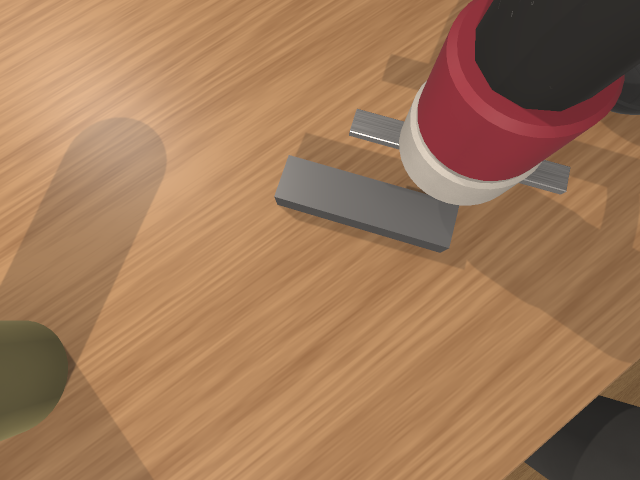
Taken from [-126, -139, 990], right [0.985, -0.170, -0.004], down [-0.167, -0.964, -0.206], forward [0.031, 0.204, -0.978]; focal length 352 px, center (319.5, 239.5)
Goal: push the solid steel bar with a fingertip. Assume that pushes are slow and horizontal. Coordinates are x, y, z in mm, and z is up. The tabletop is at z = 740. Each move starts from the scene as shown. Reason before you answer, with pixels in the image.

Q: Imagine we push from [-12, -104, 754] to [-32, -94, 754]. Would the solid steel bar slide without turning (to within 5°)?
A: Center of mass: [365, 204]
Path: [476, 234] to [443, 224]
The line of the push goes through the center of mass.
That leaves almost no lever to turn it.
Answer: Yes

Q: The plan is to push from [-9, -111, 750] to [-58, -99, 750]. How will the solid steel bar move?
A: Center of mass: [365, 204]
Path: [479, 245] to [406, 240]
Looking along the push, its line passes 25 mm left of the center of mass.
Pushing on the left turns it clockwise.
Answer: It slides, and turns clockwise by about 10° (seen from above).

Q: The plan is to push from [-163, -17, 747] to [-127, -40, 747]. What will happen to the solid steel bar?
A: Center of mass: [365, 204]
Path: [243, 157] to [296, 178]
The line of the push goes through the center of mass.
That leaves almost no lever to turn it.
Answer: It slides along with almost no turn.
